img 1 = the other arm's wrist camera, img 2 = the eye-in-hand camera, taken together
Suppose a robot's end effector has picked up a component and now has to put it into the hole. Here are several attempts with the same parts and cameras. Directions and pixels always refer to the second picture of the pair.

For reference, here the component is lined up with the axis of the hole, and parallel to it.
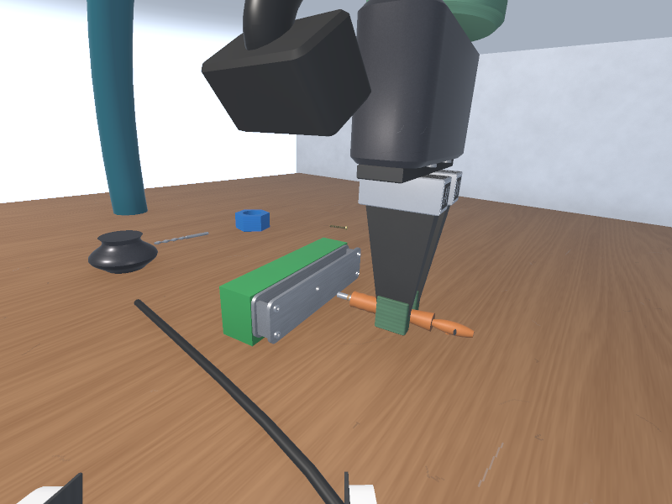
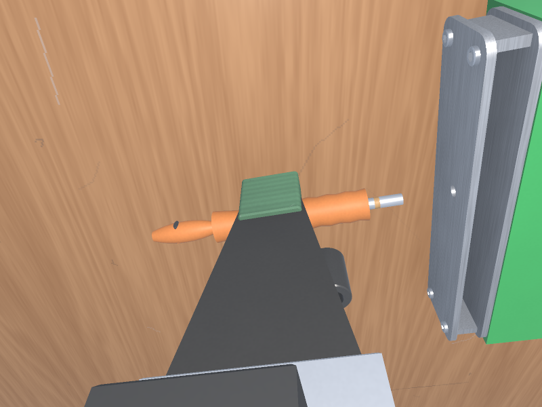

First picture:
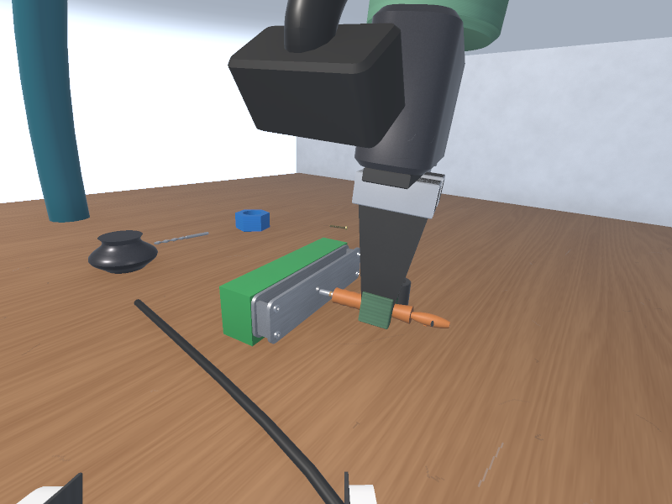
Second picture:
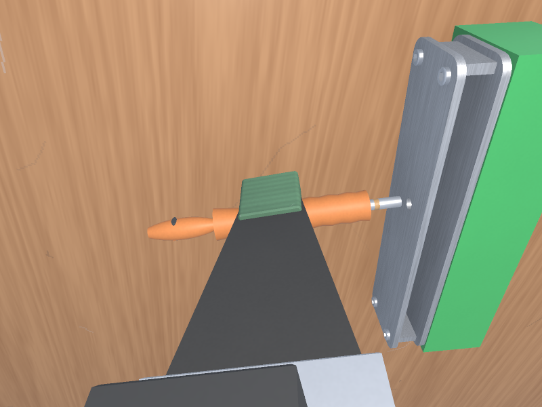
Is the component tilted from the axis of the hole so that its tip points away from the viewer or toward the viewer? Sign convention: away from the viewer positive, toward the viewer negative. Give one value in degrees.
-2

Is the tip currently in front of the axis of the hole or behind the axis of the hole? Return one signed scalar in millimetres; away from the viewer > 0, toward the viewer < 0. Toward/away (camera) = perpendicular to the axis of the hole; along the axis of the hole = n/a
0.9

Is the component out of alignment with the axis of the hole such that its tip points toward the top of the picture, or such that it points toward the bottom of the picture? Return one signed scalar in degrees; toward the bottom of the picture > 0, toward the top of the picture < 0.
-3

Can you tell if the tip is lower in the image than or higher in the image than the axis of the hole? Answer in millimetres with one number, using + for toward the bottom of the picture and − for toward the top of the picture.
-1.1
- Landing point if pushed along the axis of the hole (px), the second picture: (407, 200)
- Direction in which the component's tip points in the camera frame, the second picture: [0.99, -0.12, 0.01]

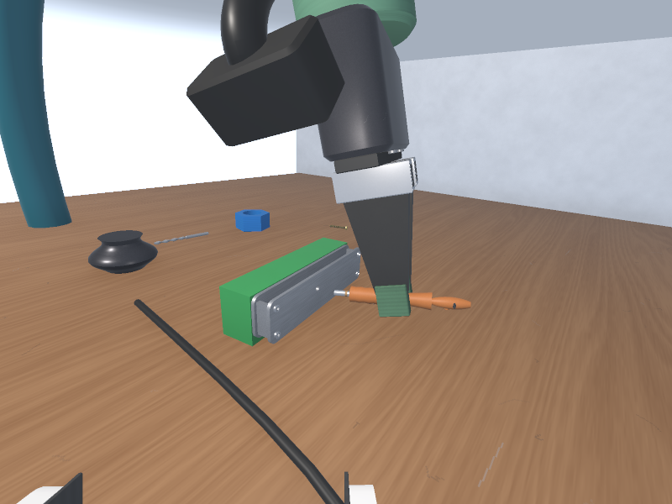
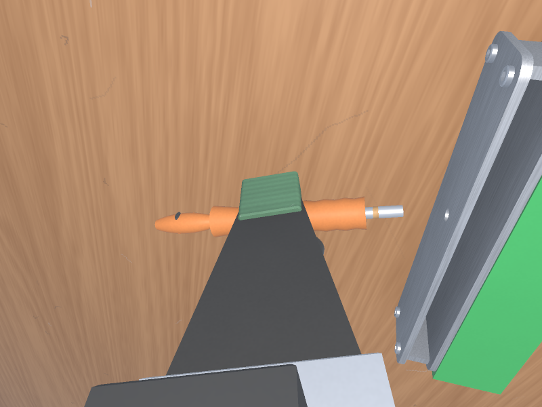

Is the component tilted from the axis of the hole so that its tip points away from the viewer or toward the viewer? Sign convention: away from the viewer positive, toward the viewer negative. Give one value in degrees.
-4

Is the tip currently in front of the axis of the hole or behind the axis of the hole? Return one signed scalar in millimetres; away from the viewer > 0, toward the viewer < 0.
0.8

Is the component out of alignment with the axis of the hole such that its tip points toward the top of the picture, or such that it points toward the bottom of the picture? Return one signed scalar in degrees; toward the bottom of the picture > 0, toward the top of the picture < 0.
-13

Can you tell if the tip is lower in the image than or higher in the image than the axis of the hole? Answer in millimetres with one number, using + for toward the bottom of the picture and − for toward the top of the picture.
1.1
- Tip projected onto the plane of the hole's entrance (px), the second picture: (445, 218)
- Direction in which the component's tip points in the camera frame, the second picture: [0.97, -0.06, -0.24]

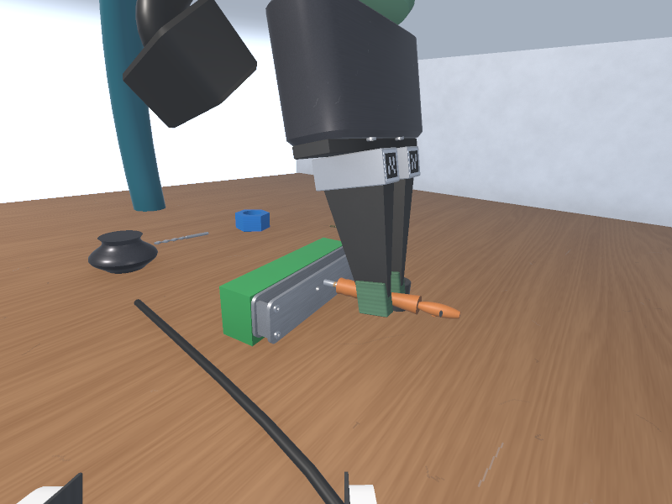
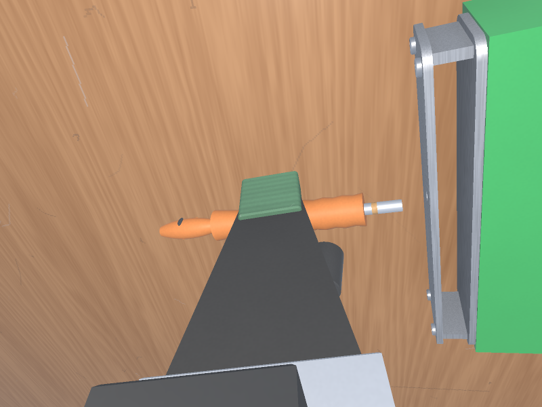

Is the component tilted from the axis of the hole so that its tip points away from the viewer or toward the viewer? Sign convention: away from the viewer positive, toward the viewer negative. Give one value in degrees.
1

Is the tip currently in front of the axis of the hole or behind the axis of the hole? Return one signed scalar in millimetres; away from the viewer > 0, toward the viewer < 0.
-9.2

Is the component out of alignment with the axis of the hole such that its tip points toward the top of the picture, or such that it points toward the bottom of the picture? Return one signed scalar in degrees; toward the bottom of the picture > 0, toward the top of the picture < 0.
-1

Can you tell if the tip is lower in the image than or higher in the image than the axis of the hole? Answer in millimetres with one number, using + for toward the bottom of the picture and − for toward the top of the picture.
2.2
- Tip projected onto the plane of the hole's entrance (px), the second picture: (429, 202)
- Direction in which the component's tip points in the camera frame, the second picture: [0.95, -0.12, -0.30]
